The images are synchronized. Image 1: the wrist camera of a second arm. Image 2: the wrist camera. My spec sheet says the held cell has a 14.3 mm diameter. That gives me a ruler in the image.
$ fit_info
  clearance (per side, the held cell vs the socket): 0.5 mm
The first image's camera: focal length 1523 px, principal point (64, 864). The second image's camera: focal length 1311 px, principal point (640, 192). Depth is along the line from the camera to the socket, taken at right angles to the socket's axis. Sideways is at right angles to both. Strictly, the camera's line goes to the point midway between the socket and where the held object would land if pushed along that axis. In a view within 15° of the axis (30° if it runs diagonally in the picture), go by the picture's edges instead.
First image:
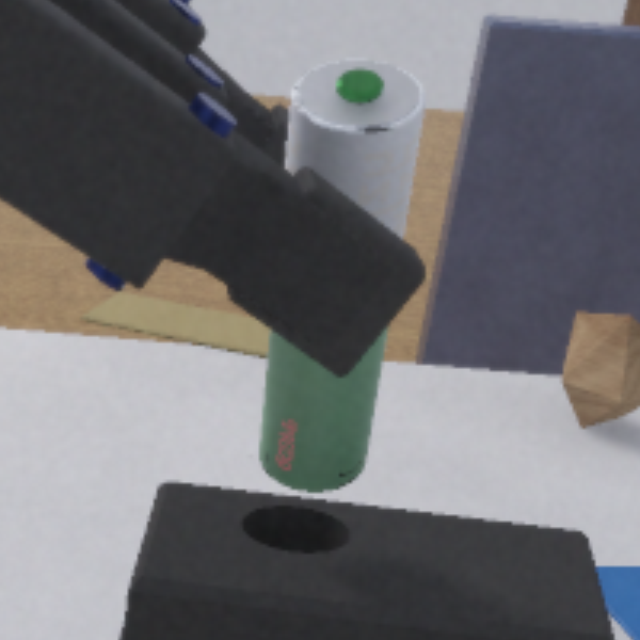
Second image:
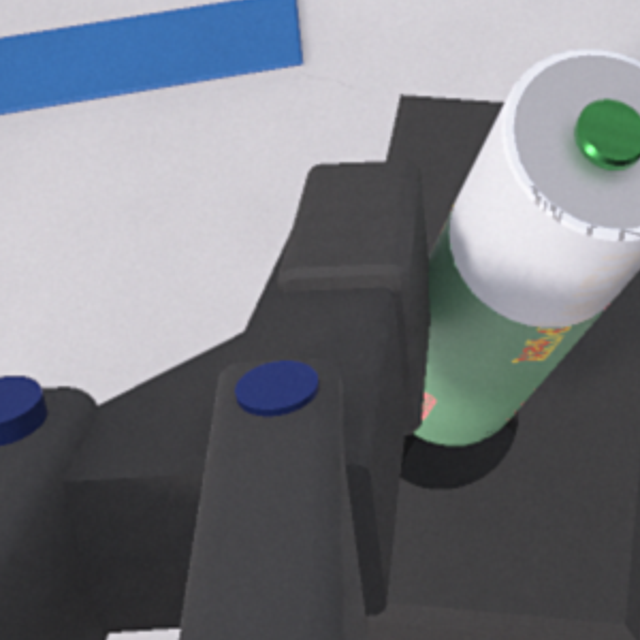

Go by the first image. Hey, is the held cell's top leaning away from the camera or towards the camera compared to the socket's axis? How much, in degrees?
Towards, 19°
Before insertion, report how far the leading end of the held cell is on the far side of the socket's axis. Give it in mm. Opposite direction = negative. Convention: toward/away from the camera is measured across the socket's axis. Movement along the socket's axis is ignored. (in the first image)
-1.9
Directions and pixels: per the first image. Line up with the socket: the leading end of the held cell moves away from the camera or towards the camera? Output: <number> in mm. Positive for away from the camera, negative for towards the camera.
1.9
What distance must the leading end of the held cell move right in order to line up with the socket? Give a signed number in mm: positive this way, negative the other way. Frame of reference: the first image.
-0.6
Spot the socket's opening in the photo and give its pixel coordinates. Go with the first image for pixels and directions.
(296, 528)
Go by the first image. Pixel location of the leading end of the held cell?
(312, 457)
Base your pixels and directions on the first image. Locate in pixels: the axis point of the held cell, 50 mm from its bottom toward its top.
(359, 92)
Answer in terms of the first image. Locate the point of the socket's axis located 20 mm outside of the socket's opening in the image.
(319, 387)
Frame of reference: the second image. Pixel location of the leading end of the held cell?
(451, 374)
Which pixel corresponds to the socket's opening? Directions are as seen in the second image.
(446, 419)
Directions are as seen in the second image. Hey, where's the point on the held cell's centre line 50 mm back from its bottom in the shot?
(608, 139)
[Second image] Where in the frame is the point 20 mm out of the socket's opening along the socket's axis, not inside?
(418, 340)
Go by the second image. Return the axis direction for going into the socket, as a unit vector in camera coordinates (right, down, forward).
[0.00, 0.51, 0.86]
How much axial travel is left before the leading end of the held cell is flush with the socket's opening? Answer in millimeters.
11.1 mm
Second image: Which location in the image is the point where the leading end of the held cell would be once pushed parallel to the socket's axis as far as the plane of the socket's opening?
(464, 416)
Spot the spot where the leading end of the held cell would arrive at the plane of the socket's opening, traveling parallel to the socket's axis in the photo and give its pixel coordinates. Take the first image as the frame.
(299, 534)
